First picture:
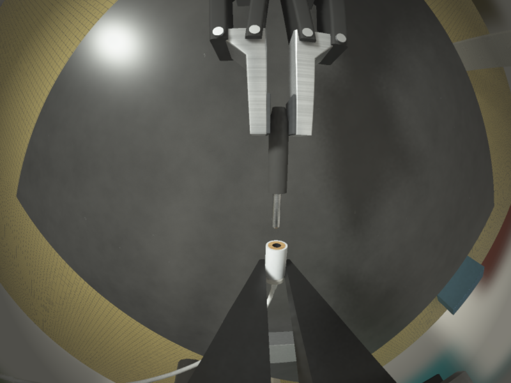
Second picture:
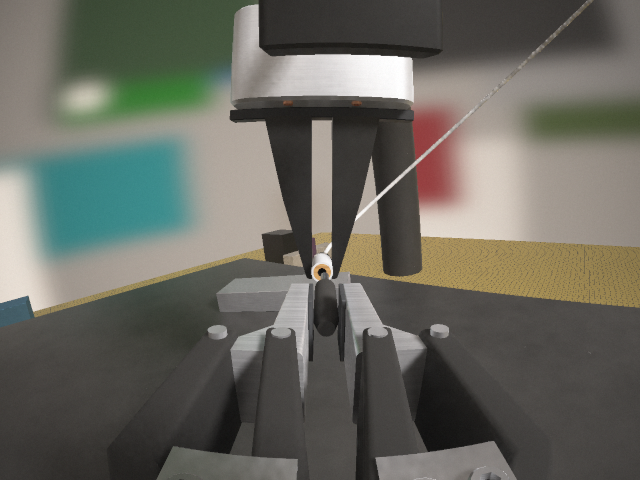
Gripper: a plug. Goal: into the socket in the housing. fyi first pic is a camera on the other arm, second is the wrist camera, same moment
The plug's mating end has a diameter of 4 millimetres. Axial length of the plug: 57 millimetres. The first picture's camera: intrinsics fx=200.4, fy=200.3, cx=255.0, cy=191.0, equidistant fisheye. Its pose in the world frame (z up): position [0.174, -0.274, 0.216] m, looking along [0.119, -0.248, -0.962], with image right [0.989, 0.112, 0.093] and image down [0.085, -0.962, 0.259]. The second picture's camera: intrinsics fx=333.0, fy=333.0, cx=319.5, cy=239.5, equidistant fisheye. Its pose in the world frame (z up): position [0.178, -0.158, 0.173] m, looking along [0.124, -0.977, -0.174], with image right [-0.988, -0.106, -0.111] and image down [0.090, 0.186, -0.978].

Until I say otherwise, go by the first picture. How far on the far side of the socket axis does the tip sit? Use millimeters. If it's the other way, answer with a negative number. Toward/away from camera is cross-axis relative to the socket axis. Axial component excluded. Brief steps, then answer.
The first picture: tip at x=275, y=227, socket at x=276, y=245
The second picture: tip at x=324, y=275, socket at x=322, y=272
Let g be the gap along the axis, d the offset away from the first picture's camera, and s the offset to the right in the first picture
s ≈ -1.0 mm
In the first picture it looks 9.0 mm out along the axis: 0.87 g + 0.49 d = 9.0
In the second picture it looks 1.7 mm out along the axis: 0.29 g + 0.95 d - 0.12 s = 1.7
Solving: g = 11.4 mm, d = -1.8 mm
Final answer: -1.8
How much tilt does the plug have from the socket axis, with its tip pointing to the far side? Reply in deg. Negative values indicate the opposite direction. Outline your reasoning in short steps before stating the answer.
If it were straight, the plug would be seen about 66° from end-on
It's seen about 67° from end-on
Its tail end leans 67 - 66 = 1° to the far side, so its tip points to the near side
Final answer: -1
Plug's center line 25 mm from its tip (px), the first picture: x=277, y=177
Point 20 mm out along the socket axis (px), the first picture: x=278, y=209
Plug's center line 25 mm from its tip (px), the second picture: x=325, y=294
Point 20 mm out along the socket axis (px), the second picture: x=322, y=284
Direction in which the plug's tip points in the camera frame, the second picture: [0.00, -0.21, 0.98]
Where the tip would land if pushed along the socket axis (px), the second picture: x=324, y=269
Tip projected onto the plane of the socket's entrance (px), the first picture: x=274, y=247
